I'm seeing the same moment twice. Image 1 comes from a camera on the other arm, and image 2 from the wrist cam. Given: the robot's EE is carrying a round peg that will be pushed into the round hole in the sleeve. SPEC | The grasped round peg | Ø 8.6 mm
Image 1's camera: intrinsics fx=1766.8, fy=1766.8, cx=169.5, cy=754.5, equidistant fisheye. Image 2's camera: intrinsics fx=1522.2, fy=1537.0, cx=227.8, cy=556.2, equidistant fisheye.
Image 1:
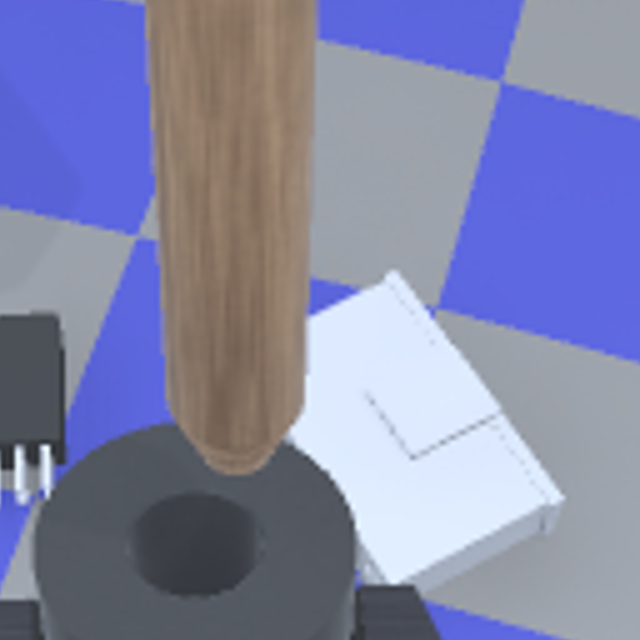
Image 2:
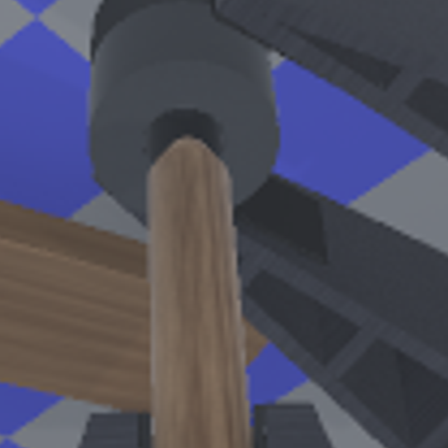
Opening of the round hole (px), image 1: [194, 541]
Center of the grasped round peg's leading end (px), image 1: [236, 450]
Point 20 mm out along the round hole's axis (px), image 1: [186, 327]
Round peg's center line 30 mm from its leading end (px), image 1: [231, 70]
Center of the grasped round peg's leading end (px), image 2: [187, 154]
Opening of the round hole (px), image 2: [184, 142]
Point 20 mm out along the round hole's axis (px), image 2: [189, 252]
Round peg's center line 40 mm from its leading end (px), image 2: [201, 414]
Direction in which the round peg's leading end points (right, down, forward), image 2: [-0.05, -0.76, 0.65]
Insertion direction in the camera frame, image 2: [-0.05, -0.76, 0.65]
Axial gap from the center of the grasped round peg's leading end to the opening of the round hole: 0.0071 m
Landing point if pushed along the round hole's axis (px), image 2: [185, 117]
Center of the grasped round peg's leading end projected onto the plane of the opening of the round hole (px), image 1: [236, 520]

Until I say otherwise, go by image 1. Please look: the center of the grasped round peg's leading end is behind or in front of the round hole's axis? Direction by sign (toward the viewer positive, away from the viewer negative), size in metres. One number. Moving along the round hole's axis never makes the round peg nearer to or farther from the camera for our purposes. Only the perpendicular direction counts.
-0.0017

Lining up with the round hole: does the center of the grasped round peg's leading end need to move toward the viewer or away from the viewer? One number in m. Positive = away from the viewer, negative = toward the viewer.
-0.0017

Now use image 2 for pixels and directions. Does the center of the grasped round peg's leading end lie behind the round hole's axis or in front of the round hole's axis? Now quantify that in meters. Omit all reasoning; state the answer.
In front, 0.0033 m

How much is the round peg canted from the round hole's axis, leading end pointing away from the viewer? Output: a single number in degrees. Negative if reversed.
0

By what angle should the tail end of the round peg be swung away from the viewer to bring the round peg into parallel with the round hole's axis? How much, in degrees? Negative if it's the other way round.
0
